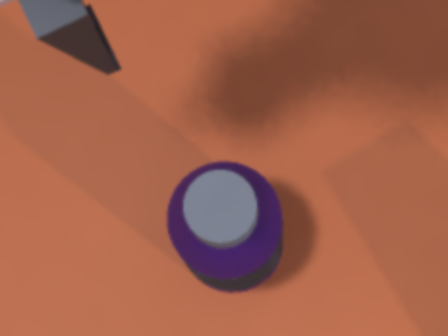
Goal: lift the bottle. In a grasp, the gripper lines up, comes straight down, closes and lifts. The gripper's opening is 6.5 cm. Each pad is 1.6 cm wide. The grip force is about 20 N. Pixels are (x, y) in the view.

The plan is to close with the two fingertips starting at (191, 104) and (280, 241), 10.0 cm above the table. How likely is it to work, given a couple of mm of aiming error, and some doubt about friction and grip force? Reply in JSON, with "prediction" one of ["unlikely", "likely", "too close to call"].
{"prediction": "too close to call"}
